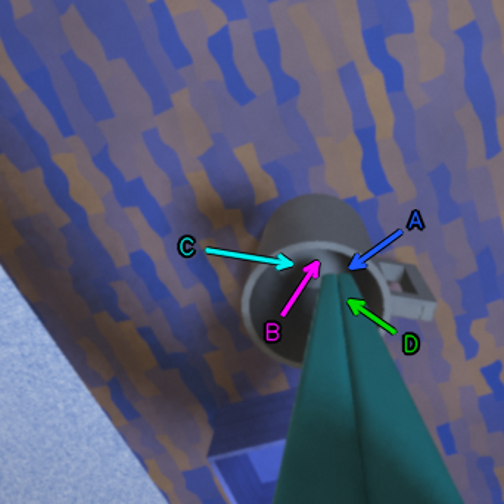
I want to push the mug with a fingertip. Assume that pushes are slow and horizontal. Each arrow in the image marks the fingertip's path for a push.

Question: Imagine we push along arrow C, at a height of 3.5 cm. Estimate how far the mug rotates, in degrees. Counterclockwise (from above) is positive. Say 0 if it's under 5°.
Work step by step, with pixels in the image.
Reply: The push goes from (207, 250) to (290, 263).
In the image, it goes mostly right.
The center of mass is at (325, 267).
The push's line passes through the center of mass.
Pushing right, through the center of mass, slides it with almost no turn.
Answer: 0
